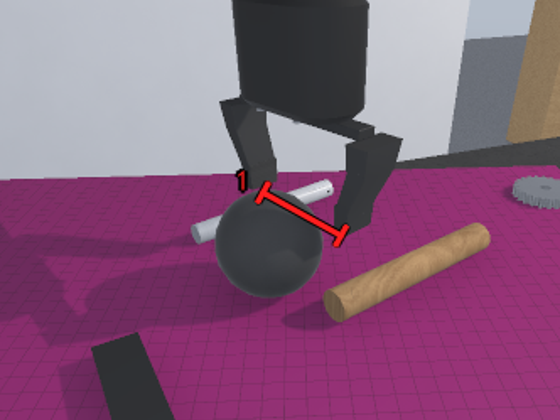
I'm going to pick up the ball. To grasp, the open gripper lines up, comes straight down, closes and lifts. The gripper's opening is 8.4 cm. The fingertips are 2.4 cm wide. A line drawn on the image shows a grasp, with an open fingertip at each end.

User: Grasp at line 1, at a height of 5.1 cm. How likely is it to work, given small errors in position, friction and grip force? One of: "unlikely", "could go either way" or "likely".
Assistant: unlikely
